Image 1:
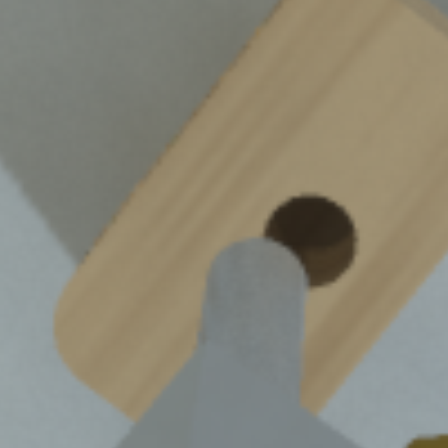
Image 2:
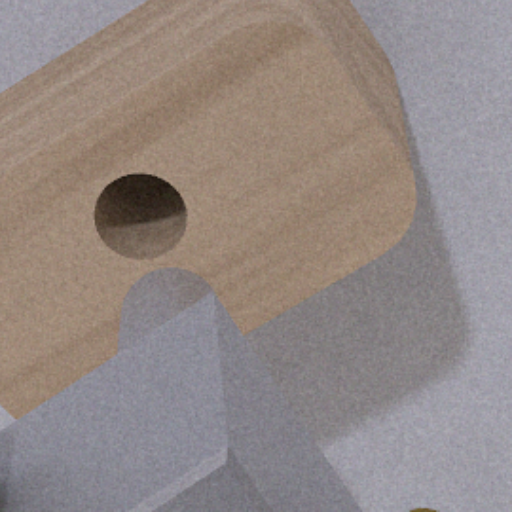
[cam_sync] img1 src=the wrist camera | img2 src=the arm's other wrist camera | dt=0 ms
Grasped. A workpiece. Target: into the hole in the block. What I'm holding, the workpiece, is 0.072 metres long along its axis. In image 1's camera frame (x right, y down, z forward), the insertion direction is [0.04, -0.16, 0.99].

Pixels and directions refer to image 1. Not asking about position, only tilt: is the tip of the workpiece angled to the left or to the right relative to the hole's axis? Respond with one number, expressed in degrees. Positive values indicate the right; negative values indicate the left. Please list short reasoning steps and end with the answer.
Tip at (256, 280)
30 mm back along its center line: (241, 430)
If it were straight, that would be at (237, 355)
The difference has a component of 3.3 px to the right
At about 12.9 px/mm, that's 3.3 / 12.9 = 0.3 mm
Its tail end leans asin(0.3 / 30) = 1° that way, so its tip points to the left
So: -1
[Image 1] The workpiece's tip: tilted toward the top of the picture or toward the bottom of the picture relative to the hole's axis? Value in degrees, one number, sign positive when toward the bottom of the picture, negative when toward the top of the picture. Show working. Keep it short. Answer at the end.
Tip at (256, 280)
30 mm back along its center line: (241, 430)
If it were straight, that would be at (237, 355)
The difference has a component of 77.0 px toward the bottom of the picture
At about 12.59 px/mm, that's 77.0 / 12.59 = 6.1 mm
Its tail end leans asin(6.1 / 30) = 12° that way, so its tip points toward the top of the picture
So: -12
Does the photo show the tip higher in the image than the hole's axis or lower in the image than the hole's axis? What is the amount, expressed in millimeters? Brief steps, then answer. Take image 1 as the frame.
Tip at (256, 280), hole at (309, 241)
Gap along the axis ≈ 18.6 mm
Pushed straight in, it lands at (266, 243)
Its miss has a component of 2.5 px toward the bottom of the picture
Scale that way ≈ 10.16 px/mm
Offset = 2.5 / 10.16 = 0.2 mm
So: 0.2 mm lower
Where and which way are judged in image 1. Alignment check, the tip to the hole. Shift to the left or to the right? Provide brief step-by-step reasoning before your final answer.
Tip at (256, 280), hole at (309, 241)
Gap along the axis ≈ 18.6 mm
Pushed straight in, it lands at (266, 243)
Its miss has a component of 43.2 px to the left
Scale that way ≈ 10.31 px/mm
Offset = 43.2 / 10.31 = 4.2 mm
So: right
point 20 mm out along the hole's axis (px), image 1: (303, 281)
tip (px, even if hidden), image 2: (171, 314)
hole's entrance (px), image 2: (140, 216)
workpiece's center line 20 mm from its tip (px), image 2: (171, 384)
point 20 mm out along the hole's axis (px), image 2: (124, 309)
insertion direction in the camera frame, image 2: [0.05, -0.26, 0.96]
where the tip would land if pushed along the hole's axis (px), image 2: (181, 228)
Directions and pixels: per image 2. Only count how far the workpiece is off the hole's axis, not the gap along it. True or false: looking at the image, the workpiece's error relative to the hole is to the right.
True
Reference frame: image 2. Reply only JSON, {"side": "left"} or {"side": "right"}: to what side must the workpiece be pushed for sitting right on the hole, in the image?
{"side": "left"}
